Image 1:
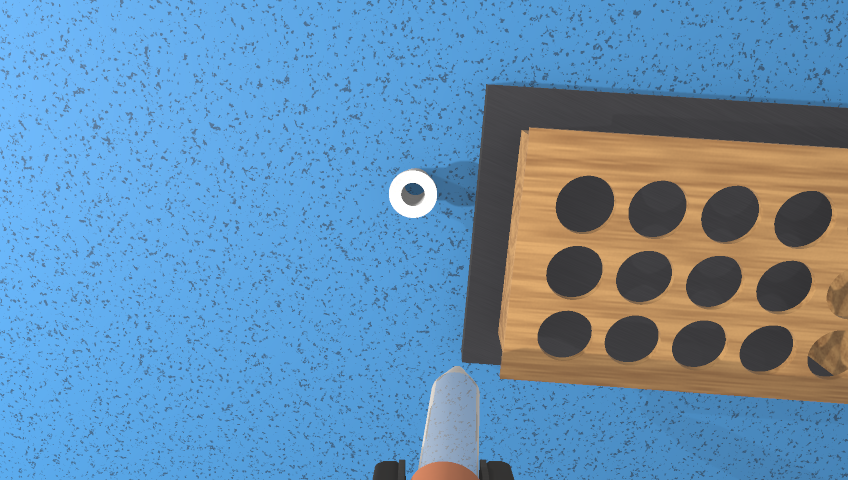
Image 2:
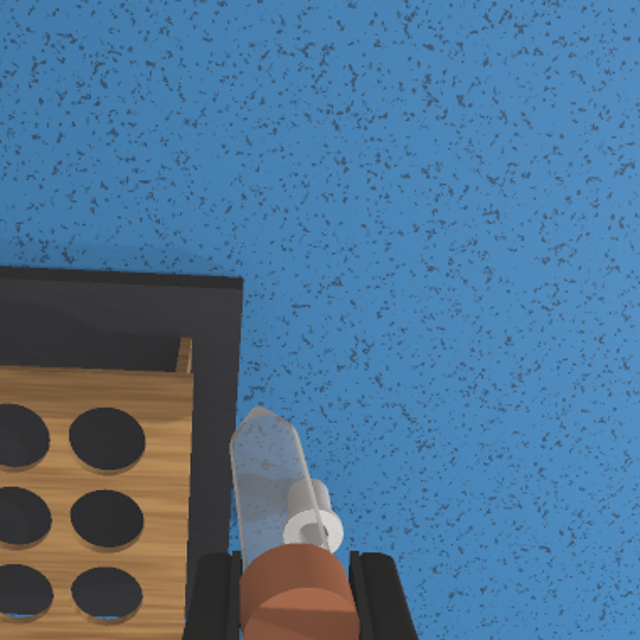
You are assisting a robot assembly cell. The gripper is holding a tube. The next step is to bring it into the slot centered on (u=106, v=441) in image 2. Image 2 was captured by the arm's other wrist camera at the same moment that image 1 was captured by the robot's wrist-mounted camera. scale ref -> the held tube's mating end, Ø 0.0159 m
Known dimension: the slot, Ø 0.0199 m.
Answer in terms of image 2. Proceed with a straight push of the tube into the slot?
Not yet. Swing the tube's rear end 4.5° left, pivoting on its leading end. Move the tube 36.4 mm left and 16.6 mm away from the camera. Then guide it straight in.
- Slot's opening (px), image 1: (565,336)
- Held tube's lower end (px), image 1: (457,370)
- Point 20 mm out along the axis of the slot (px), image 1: (579,365)
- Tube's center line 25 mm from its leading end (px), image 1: (453,413)
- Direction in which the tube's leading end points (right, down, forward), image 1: [0.11, -0.29, 0.95]
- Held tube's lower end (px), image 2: (258,413)
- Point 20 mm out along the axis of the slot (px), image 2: (92,490)
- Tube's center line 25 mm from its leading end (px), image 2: (270,474)
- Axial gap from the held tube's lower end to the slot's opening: 6.2 mm
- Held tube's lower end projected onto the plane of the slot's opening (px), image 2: (257,400)
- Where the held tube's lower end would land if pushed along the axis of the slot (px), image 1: (457,361)
